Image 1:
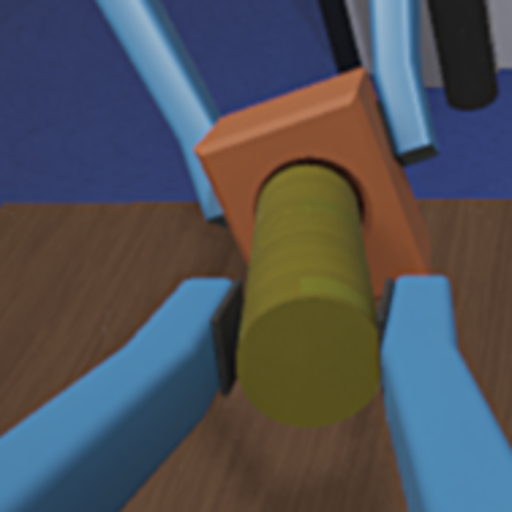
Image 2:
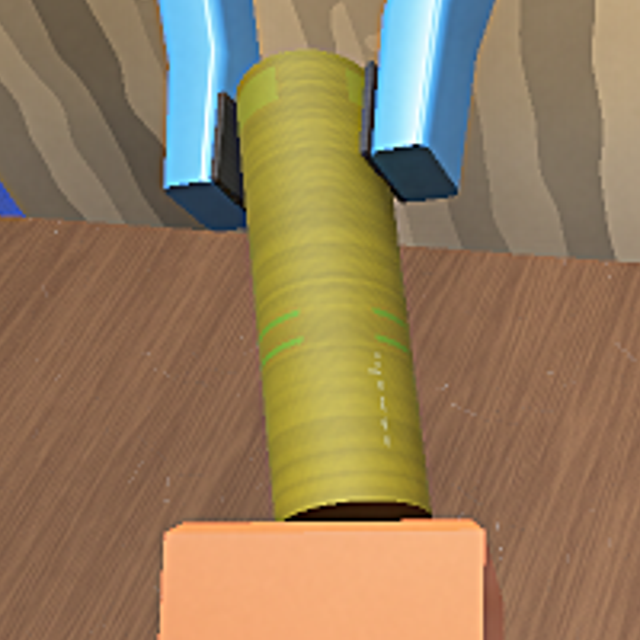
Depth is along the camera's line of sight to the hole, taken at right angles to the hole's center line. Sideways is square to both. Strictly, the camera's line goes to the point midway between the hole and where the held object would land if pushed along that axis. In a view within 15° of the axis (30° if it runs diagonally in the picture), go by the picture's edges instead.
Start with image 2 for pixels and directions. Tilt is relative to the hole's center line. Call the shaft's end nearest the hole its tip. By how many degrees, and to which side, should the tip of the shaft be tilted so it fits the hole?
7° to the left

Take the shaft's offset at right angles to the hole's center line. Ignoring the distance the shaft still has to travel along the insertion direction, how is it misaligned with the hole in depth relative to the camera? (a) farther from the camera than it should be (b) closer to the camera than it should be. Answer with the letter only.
b

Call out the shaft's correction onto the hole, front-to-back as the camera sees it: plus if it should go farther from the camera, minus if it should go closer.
+2 mm

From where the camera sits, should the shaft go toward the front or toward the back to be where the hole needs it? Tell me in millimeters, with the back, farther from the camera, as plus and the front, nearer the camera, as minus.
+2 mm

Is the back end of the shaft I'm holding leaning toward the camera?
No.
